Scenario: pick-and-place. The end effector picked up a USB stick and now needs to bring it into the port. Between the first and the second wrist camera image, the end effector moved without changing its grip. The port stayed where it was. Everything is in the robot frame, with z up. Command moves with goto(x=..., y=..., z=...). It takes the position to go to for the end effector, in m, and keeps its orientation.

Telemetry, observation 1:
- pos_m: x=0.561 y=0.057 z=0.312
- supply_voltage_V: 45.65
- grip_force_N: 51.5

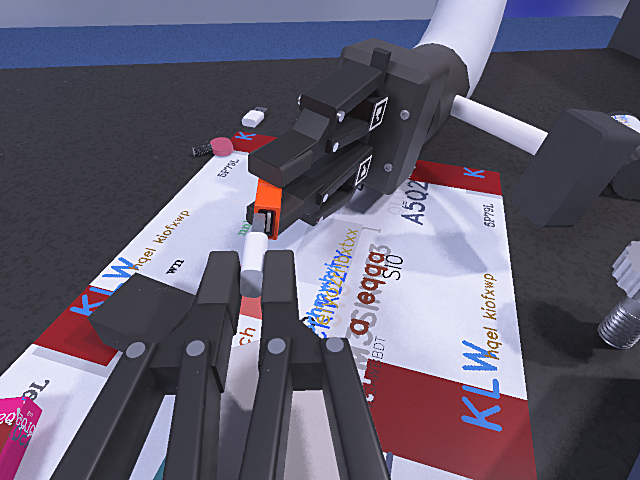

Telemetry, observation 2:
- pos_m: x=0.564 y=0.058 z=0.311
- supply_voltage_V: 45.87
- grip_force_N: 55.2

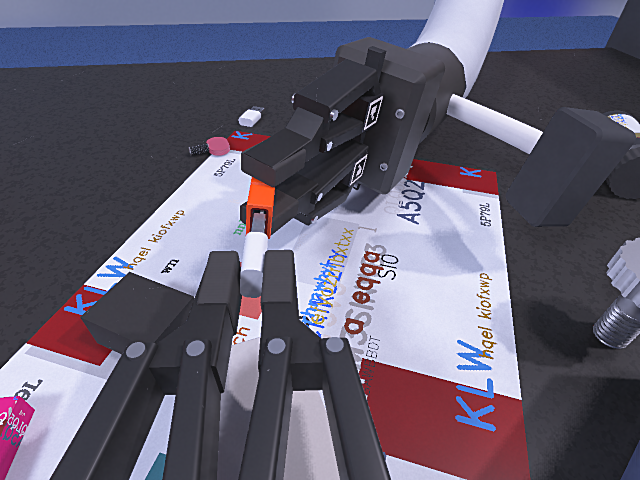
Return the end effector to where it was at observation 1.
goto(x=0.561, y=0.057, z=0.312)
